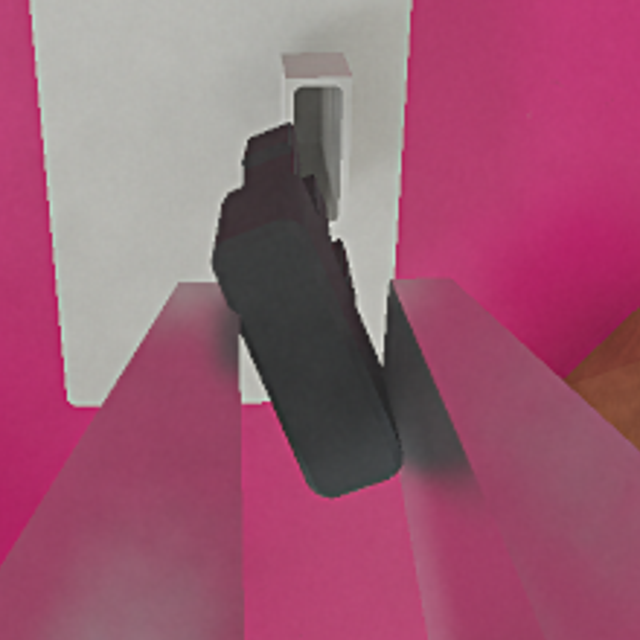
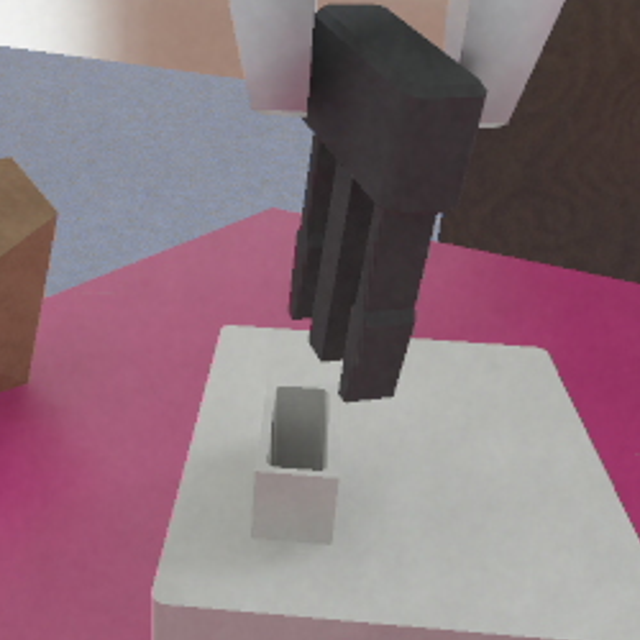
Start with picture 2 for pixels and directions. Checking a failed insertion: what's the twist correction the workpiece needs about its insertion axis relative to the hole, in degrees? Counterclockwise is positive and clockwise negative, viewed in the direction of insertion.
-23°
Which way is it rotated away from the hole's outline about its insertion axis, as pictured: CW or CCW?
CCW
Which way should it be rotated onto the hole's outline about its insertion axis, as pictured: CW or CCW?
CW
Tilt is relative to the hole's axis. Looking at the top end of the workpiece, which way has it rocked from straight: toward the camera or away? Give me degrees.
Toward the camera, 11°
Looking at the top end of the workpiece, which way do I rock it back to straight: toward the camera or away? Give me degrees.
Away from the camera, 11°
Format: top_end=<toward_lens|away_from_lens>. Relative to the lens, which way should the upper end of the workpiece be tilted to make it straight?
top_end=away_from_lens
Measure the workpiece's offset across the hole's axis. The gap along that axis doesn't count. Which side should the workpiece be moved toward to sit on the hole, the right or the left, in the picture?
left
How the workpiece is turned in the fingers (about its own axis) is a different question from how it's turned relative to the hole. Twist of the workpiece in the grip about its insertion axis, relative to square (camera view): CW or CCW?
CCW
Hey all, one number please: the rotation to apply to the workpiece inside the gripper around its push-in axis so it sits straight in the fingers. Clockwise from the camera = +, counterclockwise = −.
22°
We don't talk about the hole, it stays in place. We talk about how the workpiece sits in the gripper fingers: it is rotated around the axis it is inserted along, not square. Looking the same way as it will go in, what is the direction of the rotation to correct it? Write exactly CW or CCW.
CW
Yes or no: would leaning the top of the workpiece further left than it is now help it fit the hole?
yes
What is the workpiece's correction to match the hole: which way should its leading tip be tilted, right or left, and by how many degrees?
Right, 4 degrees
